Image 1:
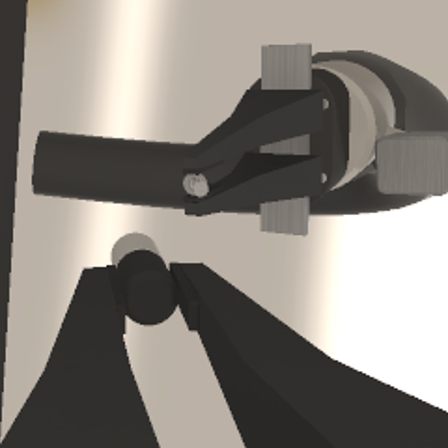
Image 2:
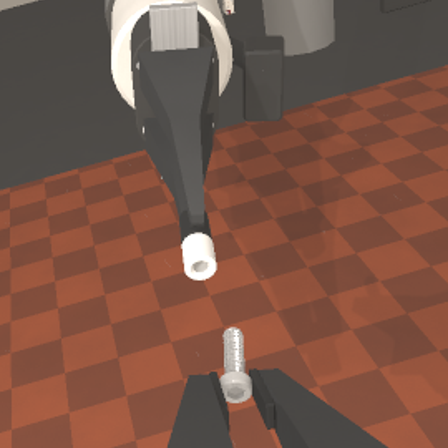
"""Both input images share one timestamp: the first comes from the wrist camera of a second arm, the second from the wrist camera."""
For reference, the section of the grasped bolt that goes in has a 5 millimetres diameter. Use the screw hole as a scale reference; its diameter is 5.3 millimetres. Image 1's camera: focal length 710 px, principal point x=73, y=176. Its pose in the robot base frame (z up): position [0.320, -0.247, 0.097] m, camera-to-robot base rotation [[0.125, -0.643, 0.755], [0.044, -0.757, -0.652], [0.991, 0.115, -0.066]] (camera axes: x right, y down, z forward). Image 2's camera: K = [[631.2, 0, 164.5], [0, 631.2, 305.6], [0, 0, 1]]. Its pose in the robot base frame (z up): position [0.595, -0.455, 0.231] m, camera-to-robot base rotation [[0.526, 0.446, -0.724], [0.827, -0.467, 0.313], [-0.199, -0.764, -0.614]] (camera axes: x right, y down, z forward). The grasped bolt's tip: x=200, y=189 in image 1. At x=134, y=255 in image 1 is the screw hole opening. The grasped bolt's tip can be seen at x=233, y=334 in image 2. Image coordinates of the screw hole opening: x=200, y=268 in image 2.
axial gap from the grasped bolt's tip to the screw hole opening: 56.7 mm
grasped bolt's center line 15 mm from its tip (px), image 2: x=235, y=376
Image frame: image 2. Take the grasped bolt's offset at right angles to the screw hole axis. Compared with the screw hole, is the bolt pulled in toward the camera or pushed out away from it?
Pulled in
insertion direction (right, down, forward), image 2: [-0.05, -0.70, 0.72]
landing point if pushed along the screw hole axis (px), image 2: x=209, y=205
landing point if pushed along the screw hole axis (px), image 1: x=246, y=237
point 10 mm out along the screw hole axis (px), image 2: x=203, y=288
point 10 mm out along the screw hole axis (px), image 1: x=130, y=243
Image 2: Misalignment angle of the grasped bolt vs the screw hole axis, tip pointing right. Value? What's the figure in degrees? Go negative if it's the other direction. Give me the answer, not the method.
+5.2
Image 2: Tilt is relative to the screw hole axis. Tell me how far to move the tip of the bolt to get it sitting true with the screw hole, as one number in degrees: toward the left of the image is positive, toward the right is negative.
5.2°
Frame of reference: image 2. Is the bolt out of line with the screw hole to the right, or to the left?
right
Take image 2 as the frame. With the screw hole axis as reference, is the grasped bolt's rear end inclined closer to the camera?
yes
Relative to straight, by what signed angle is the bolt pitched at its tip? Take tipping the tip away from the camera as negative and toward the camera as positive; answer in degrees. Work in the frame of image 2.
-5.7°
